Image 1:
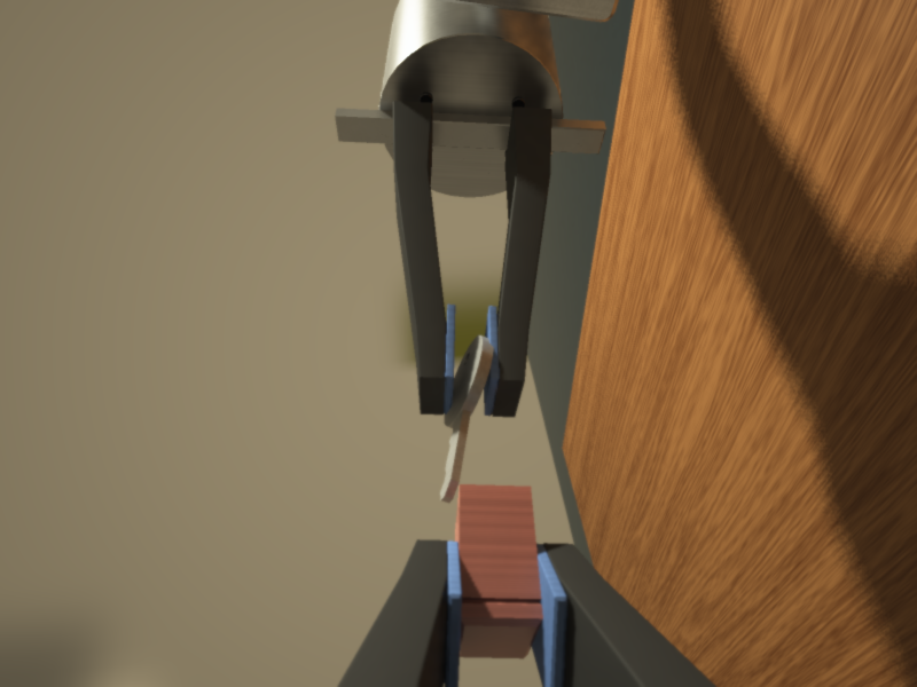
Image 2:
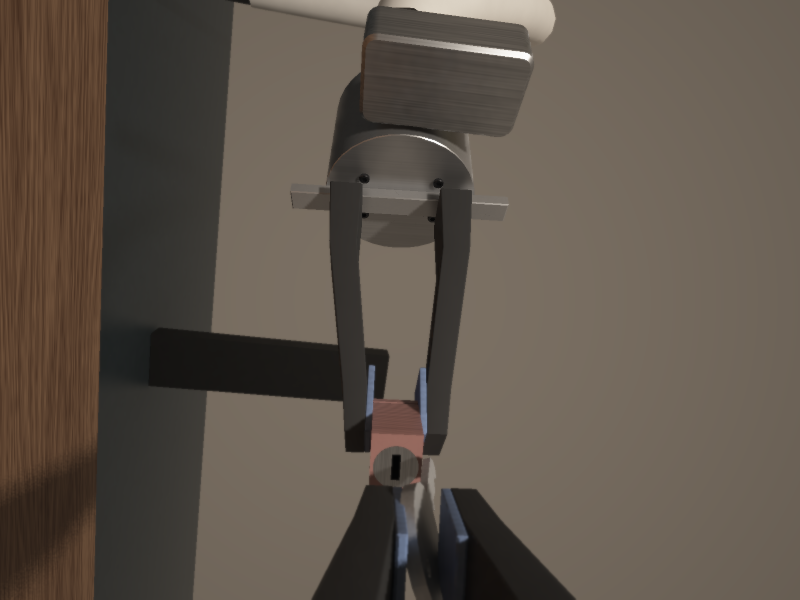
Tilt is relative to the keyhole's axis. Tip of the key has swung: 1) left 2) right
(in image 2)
2
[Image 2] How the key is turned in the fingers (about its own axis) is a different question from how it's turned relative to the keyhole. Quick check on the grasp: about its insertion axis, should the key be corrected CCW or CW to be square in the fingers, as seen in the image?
CW
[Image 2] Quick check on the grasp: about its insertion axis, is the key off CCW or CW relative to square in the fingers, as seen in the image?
CCW
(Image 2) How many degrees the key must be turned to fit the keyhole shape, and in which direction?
19° clockwise
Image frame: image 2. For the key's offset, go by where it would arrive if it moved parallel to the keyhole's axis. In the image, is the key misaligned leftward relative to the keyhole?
No
